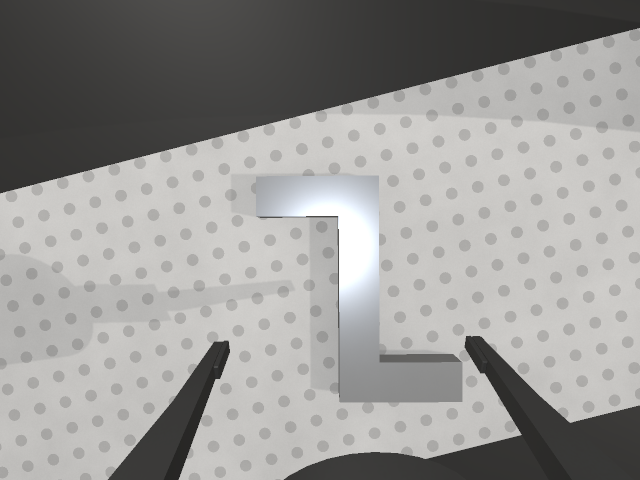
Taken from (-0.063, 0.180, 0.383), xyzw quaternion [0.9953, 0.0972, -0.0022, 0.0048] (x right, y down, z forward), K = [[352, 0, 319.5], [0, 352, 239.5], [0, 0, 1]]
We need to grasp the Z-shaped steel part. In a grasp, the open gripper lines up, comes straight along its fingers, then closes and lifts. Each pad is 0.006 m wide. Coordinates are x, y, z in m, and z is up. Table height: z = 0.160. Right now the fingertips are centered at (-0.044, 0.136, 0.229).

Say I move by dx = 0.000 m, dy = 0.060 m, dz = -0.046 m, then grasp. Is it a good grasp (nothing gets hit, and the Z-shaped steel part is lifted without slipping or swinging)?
No

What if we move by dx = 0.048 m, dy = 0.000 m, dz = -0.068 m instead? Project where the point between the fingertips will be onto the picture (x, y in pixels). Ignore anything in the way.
(414, 325)

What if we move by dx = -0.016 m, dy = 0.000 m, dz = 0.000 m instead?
(310, 336)

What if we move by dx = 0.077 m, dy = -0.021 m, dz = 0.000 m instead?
(509, 424)

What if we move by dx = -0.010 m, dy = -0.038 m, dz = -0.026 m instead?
(310, 396)
